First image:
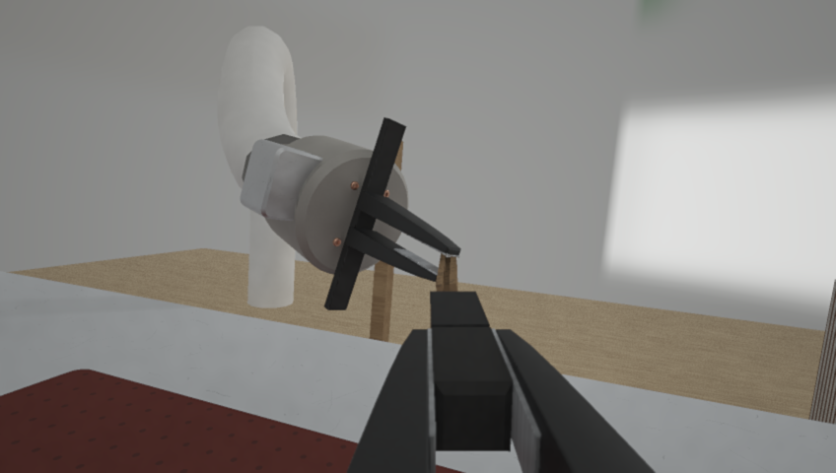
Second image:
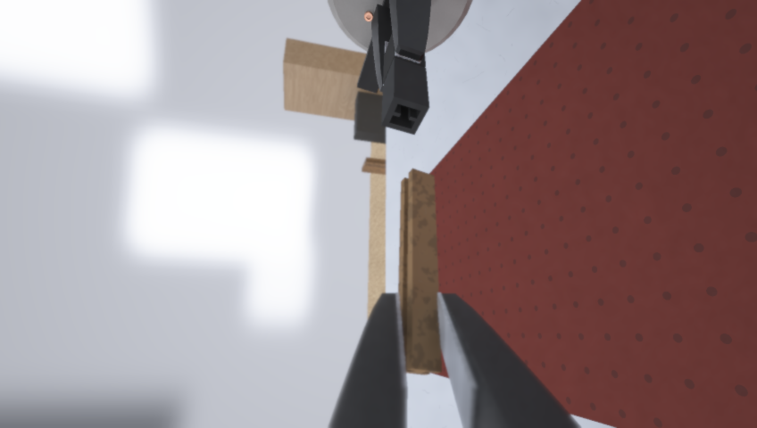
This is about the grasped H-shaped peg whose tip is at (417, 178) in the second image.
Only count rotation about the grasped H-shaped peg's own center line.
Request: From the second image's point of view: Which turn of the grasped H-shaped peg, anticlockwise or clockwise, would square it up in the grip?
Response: Anticlockwise
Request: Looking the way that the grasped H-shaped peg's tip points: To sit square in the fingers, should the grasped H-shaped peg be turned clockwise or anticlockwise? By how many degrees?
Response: Anticlockwise, 25.7 degrees
